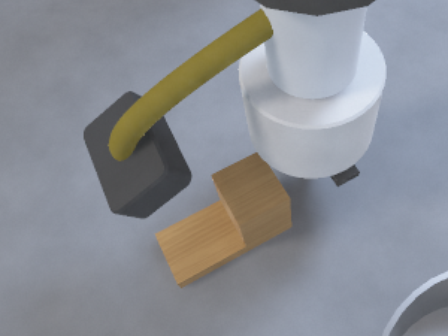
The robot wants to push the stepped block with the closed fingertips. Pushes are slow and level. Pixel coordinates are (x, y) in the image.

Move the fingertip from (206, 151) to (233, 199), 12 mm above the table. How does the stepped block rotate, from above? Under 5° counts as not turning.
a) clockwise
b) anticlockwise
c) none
c
